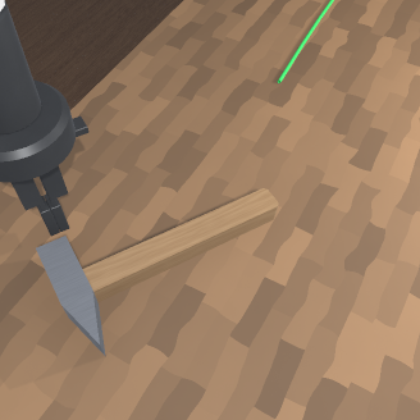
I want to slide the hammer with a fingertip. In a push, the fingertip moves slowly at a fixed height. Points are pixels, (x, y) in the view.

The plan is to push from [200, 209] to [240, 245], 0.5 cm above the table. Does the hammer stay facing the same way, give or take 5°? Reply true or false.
false
